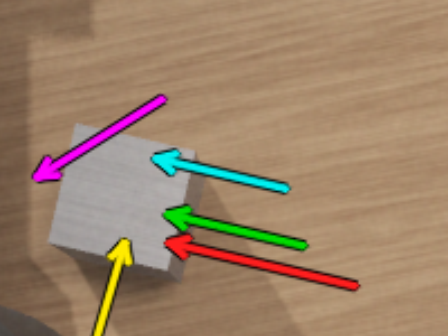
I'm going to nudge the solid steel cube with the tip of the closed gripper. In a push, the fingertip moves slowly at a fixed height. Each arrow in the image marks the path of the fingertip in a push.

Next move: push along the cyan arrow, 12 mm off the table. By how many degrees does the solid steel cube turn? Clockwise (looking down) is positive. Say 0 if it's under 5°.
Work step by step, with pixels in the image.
The push goes from [285, 188] to [156, 158].
In the image, it goes mostly left.
The center of mass is at [131, 207].
The push's line passes above the center of mass.
Pushing left, above the center of mass, turns it counterclockwise.
Answer: -51
